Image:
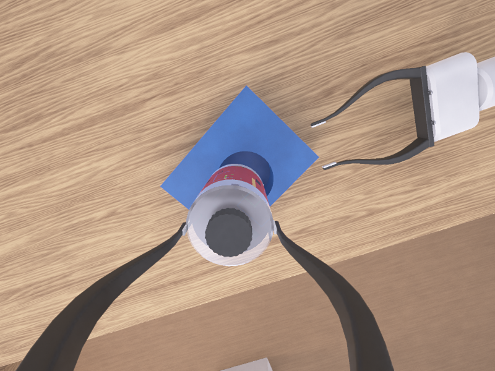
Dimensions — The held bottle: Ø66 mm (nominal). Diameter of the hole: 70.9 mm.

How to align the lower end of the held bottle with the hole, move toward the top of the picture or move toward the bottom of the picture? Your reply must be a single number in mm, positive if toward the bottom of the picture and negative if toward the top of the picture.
-8.6

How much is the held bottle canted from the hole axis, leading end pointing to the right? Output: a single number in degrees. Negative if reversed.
0

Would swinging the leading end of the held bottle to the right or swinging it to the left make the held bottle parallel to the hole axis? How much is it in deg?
0°
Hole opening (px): x=245, y=179
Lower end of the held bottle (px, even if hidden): x=235, y=191
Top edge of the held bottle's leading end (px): x=235, y=165
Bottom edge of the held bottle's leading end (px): x=235, y=216
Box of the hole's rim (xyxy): [216, 151, 273, 206]
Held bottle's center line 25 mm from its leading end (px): x=234, y=198
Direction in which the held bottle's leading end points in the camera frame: [-0.01, -0.25, 0.97]

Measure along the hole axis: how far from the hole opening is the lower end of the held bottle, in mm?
Hard to tell when looking along the axis: probably 11 to 41 mm. A side view would help.
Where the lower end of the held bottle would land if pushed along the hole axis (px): x=236, y=186
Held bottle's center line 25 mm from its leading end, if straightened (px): x=234, y=198
